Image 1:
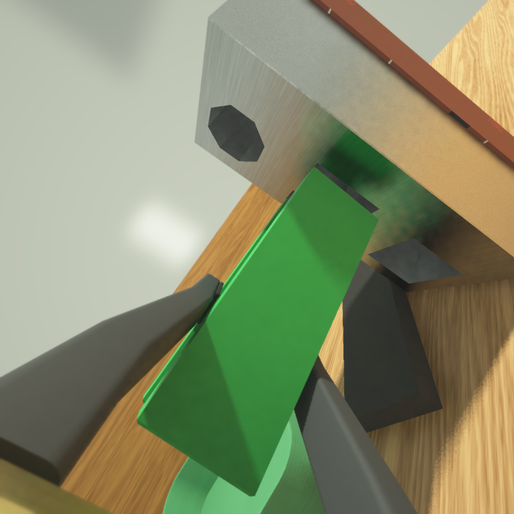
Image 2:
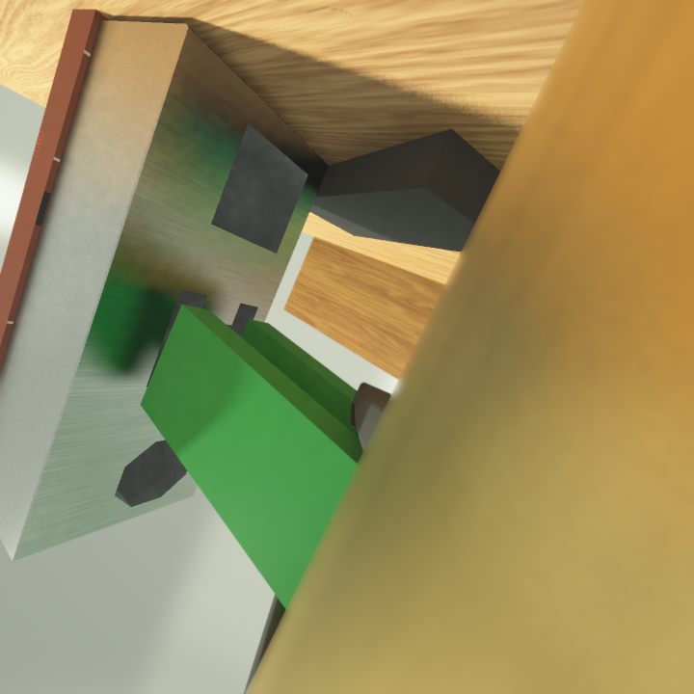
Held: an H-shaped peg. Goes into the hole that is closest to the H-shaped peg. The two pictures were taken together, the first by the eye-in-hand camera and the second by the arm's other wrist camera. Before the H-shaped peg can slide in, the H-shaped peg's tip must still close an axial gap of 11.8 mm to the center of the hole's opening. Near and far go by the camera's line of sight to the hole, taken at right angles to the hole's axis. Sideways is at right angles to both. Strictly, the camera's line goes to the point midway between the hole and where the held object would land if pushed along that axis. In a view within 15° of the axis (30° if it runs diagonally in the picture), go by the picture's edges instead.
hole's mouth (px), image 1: [327, 203]
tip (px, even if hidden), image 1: [323, 211]
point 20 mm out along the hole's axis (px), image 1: [313, 229]
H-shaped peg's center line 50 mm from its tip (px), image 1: [280, 284]
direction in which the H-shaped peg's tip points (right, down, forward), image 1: [0.51, -0.74, 0.44]
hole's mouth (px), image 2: [207, 343]
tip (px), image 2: [209, 358]
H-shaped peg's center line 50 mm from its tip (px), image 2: [289, 438]
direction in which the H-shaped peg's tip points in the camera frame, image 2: [-0.71, -0.49, 0.51]
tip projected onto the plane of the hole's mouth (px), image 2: [191, 345]
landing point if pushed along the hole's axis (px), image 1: [332, 195]
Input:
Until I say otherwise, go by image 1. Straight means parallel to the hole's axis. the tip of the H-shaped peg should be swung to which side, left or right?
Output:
left
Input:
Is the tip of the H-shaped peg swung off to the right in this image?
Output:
Yes.
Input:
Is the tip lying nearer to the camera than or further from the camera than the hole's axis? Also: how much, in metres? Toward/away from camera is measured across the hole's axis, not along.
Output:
nearer, 0.0075 m
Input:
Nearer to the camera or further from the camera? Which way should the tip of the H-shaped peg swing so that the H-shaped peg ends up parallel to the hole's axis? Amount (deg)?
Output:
nearer, 6°
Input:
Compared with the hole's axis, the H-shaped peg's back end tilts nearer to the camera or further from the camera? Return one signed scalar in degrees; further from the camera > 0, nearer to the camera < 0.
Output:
-6
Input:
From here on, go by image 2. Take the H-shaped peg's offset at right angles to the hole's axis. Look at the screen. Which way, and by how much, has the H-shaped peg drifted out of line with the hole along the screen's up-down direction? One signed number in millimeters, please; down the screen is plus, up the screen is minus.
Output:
+4.6 mm
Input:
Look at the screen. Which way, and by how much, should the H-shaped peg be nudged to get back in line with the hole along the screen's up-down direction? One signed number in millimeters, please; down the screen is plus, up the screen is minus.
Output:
-4.6 mm
